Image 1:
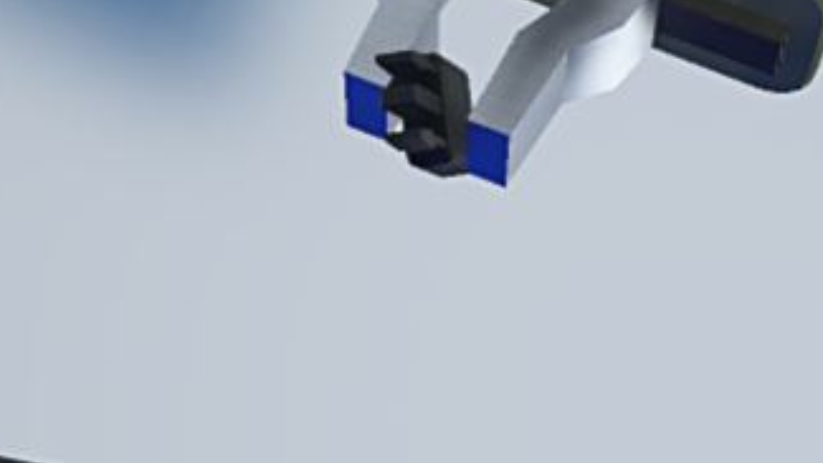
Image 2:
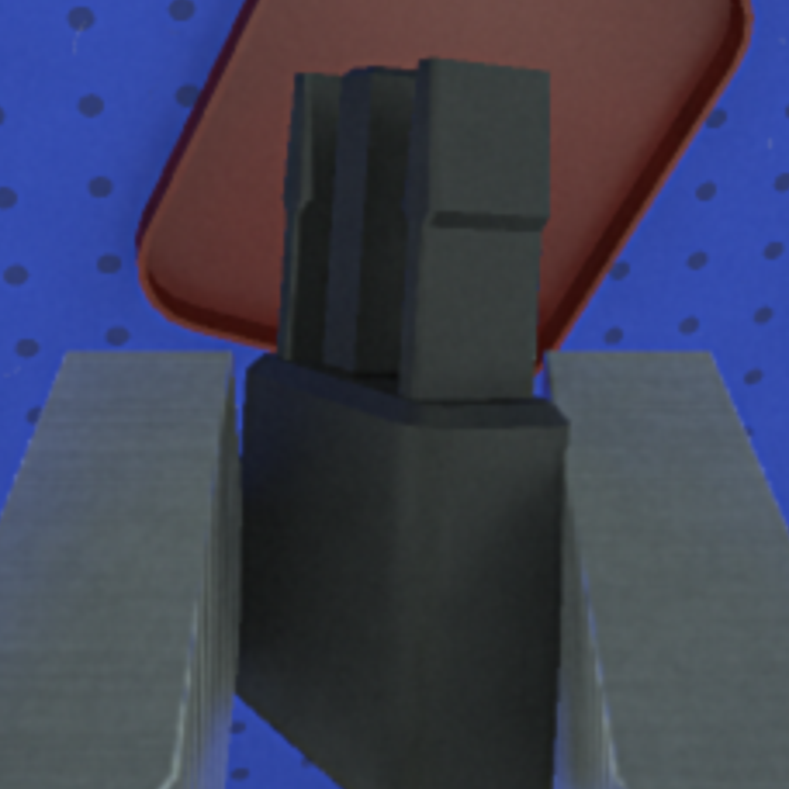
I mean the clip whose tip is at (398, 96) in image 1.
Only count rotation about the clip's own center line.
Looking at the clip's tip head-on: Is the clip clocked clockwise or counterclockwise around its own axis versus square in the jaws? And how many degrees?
Counterclockwise, 28°

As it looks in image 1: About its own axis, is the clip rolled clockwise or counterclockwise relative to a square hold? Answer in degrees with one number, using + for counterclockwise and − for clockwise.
28
